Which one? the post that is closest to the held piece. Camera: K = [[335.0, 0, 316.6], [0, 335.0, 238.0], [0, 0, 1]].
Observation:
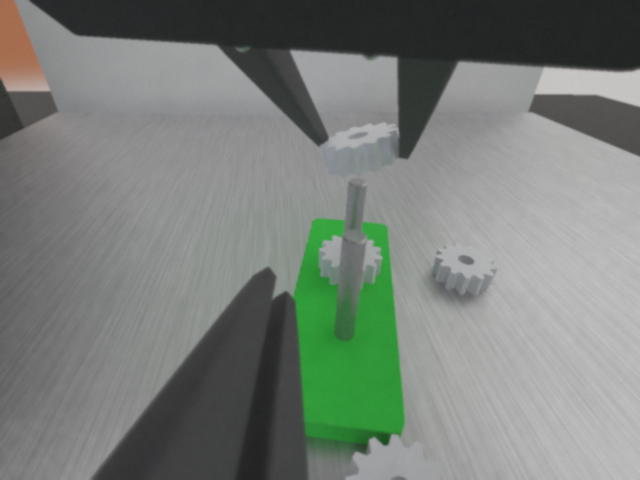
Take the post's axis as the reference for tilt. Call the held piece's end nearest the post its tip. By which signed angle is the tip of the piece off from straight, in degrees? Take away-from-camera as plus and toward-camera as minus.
-1.8°

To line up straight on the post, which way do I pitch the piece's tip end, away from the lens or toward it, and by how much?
Away from the lens, 1.8°

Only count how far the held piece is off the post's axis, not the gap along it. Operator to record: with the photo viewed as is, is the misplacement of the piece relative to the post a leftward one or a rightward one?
Rightward

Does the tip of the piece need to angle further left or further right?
Further left
